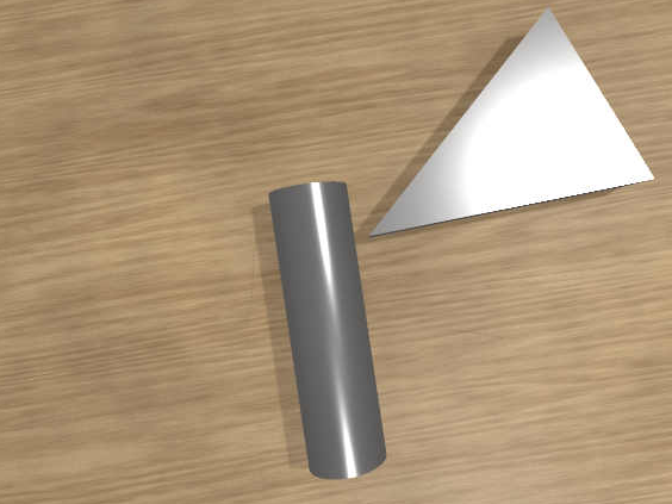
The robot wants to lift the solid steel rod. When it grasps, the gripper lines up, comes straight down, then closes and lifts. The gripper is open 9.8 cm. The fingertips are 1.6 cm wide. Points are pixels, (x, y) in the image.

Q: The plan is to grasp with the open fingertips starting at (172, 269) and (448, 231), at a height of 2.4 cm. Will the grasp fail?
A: Yes.
